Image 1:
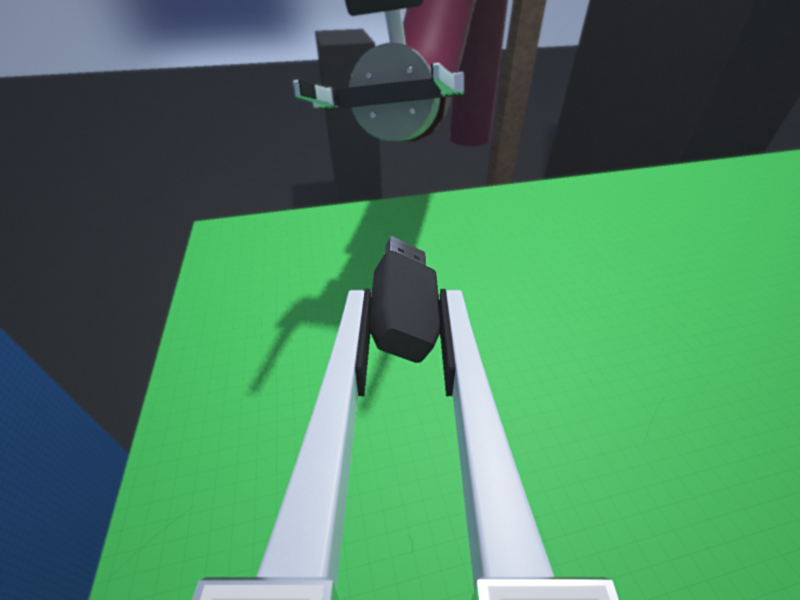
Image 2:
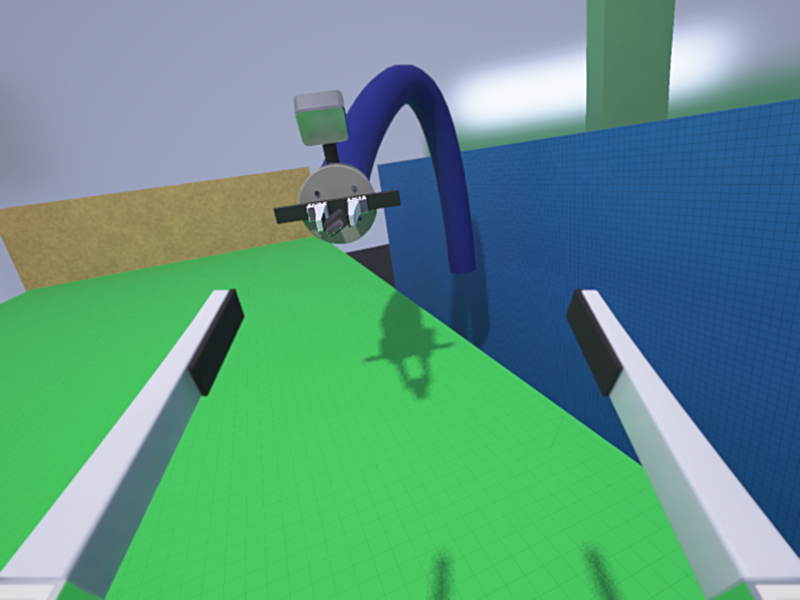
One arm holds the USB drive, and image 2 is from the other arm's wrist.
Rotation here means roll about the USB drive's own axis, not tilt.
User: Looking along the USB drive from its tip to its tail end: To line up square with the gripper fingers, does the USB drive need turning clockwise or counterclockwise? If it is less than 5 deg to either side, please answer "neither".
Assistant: clockwise
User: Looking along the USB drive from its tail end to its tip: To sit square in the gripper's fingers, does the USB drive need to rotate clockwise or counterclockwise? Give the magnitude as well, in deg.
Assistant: 28 deg counterclockwise
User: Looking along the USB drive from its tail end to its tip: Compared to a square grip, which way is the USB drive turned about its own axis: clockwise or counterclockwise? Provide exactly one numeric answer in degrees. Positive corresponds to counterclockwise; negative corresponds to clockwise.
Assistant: -28
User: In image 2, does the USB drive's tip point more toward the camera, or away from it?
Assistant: toward
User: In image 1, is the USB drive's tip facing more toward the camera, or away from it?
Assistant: away
